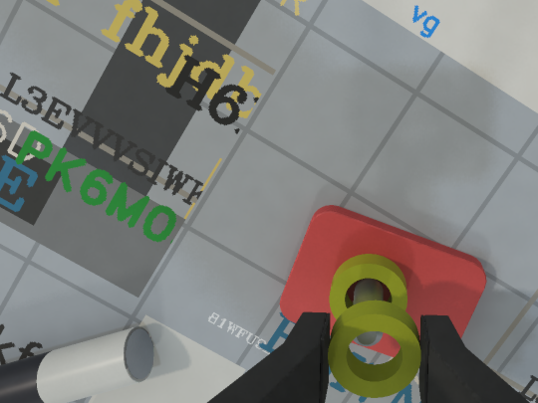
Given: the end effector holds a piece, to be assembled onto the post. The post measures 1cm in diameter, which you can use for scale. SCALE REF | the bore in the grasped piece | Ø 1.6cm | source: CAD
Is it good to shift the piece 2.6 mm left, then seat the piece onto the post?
Yes. It's already straight, so go ahead.
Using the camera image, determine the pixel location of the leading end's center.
(374, 340)
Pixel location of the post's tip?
(366, 335)
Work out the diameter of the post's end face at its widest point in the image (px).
20 px
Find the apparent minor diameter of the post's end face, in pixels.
18 px
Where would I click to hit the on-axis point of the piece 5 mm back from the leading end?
(374, 351)
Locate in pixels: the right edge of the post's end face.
(376, 336)
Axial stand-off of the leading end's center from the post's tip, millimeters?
2.2 mm
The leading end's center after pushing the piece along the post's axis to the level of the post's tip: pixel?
(375, 335)
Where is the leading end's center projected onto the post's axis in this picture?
(366, 340)
